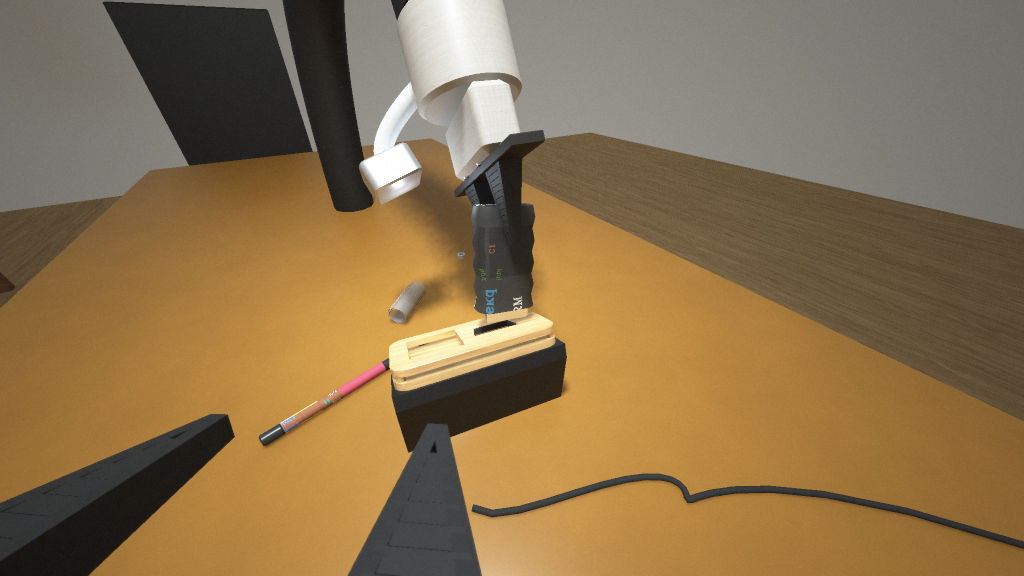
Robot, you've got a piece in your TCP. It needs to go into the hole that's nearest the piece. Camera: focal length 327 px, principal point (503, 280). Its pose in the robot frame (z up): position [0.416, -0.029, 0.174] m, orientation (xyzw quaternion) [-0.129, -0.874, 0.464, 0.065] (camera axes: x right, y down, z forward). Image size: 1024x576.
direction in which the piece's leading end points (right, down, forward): [0.00, 0.95, 0.30]

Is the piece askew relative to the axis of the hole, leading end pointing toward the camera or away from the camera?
away

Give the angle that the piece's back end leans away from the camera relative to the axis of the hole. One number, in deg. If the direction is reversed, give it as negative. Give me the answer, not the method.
-7

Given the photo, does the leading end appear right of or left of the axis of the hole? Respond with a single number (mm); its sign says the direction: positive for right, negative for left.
+9.3

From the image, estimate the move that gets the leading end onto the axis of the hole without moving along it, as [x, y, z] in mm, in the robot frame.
[9.7, 1.4, 0.2]

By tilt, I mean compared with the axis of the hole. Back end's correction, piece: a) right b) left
b

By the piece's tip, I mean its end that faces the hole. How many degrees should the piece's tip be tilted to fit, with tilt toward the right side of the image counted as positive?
8°
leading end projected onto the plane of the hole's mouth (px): (505, 323)
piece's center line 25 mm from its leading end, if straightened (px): (498, 285)

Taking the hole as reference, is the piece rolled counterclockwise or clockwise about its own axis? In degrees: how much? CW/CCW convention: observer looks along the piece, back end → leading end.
2 deg counterclockwise

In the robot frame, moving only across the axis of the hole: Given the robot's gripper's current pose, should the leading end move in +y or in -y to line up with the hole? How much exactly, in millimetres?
Can't tell exactly from this view: probably between 0.0 mm and 10.0 mm +y. A closer look or another angle would help.

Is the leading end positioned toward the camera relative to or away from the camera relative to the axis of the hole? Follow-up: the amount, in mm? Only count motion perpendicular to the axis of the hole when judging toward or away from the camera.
Hard to tell from this view: somewhere between 2.0 mm toward and 8.0 mm away. I'd look again from closer, or from another side.
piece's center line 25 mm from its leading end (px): (503, 285)
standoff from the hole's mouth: 6.0 mm
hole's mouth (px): (493, 327)

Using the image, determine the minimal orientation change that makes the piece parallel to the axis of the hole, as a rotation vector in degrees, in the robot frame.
[9, 6, 3]

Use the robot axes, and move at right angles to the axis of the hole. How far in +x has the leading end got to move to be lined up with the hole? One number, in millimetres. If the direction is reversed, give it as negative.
+9.7
